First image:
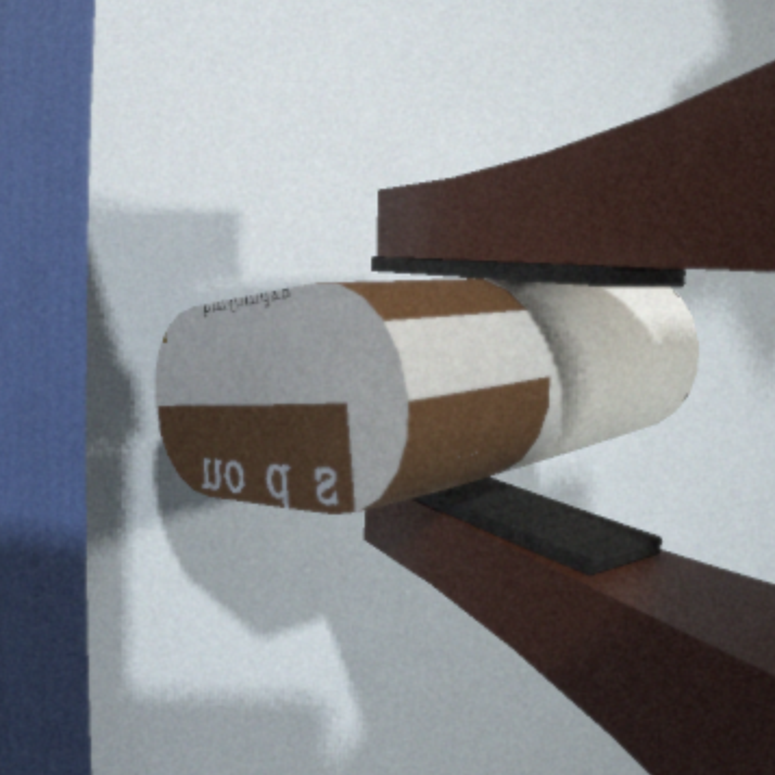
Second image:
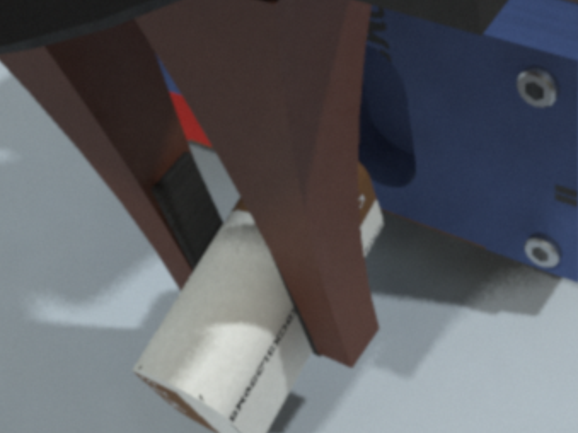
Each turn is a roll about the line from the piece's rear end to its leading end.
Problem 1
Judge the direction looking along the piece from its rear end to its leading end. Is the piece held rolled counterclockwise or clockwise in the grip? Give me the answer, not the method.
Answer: clockwise
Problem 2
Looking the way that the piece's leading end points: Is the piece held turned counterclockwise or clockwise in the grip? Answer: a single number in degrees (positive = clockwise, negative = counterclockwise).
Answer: 10
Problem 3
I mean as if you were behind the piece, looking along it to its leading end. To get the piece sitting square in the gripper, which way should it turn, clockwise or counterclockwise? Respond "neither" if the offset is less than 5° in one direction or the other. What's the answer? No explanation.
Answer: counterclockwise
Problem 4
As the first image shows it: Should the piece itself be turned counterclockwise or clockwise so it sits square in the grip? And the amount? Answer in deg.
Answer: 10° clockwise
